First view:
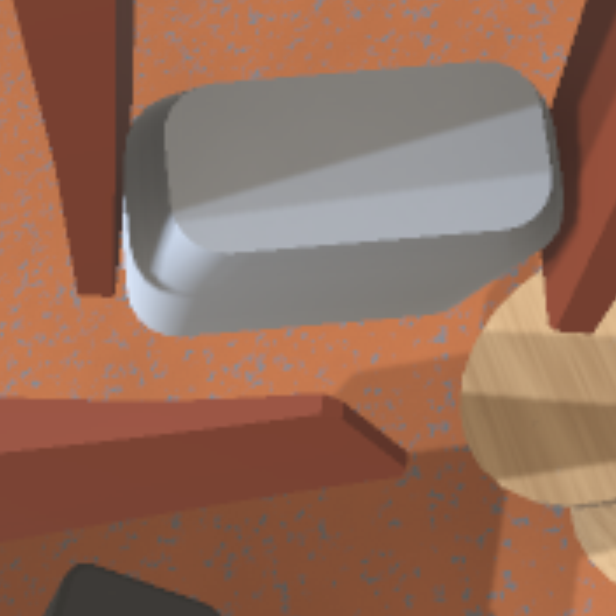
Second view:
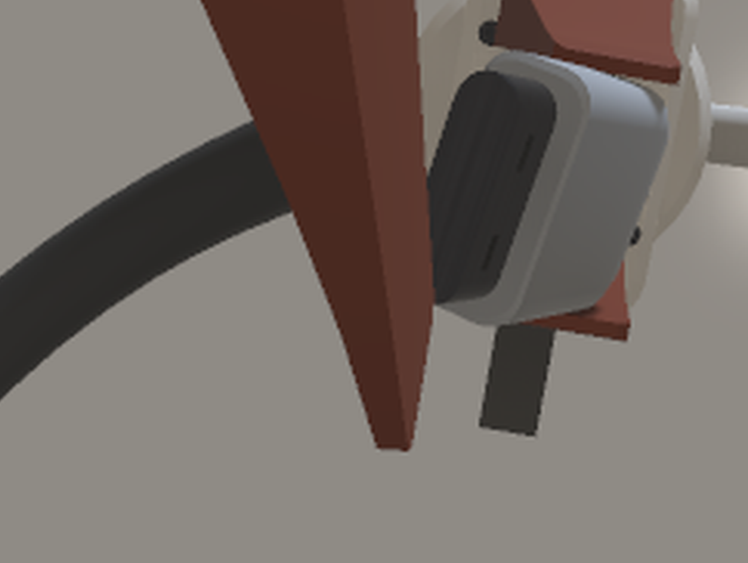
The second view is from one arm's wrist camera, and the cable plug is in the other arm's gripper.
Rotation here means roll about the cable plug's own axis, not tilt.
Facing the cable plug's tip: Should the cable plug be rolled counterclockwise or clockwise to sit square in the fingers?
counterclockwise
